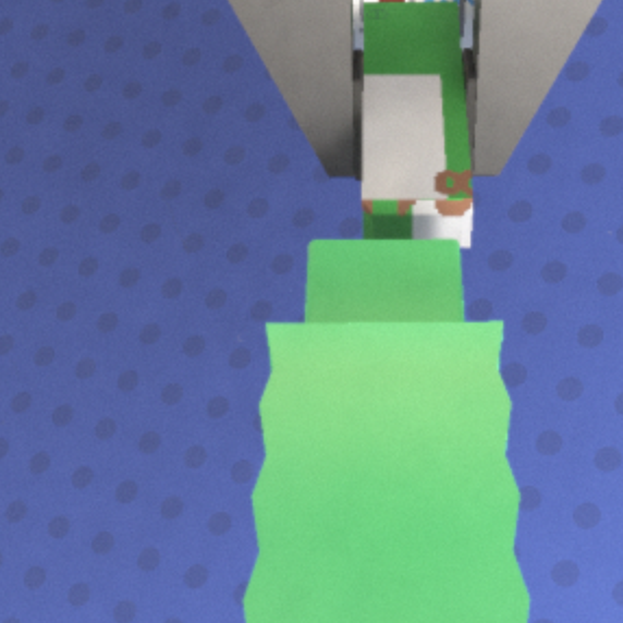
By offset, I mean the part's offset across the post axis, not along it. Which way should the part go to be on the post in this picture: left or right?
right

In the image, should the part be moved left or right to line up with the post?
Right
